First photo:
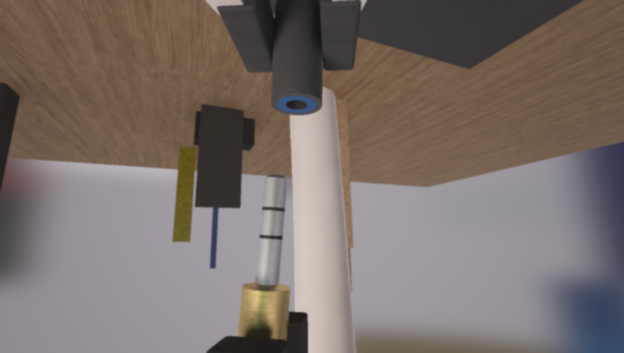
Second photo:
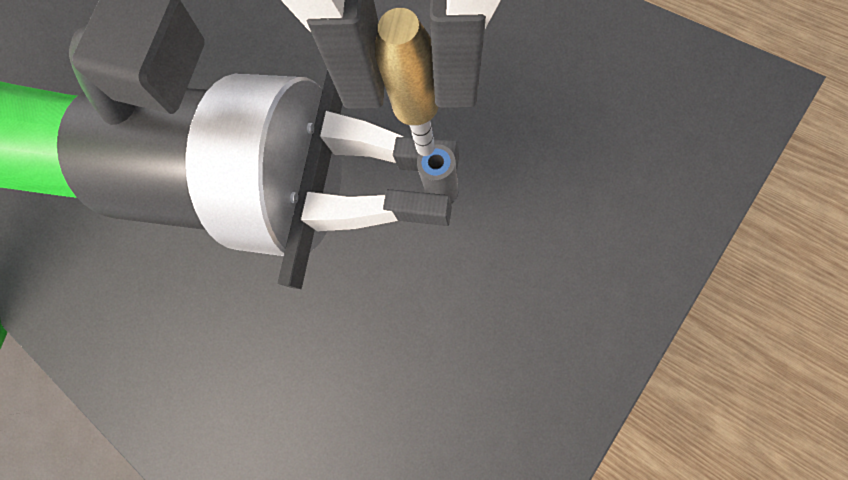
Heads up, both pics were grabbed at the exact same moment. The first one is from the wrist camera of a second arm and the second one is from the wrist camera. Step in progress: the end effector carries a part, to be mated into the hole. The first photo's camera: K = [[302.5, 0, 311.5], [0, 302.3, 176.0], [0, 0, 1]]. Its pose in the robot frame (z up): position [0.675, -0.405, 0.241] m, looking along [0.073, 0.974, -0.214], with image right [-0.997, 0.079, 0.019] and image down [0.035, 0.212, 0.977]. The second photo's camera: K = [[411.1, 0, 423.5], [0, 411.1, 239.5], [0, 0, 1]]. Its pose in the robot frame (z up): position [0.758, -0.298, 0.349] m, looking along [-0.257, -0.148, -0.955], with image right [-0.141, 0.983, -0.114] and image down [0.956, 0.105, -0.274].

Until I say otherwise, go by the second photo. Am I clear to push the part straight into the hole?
No. Tilt the part's tail end 4 degrees to the far side, pivoting on its tip. Move the part 2.5 mm right and 4.6 mm to the far side. Then slide it straight in.
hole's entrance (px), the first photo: (296, 105)
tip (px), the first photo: (276, 176)
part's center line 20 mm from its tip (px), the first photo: (270, 248)
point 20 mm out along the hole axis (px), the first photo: (295, 169)
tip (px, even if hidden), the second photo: (425, 148)
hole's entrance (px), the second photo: (435, 161)
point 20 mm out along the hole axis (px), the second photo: (430, 137)
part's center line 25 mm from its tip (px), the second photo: (417, 112)
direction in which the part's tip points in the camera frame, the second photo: [0.10, 0.19, 0.98]
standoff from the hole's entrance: 22.0 mm
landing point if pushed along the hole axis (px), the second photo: (432, 173)
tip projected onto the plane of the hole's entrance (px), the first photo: (279, 104)
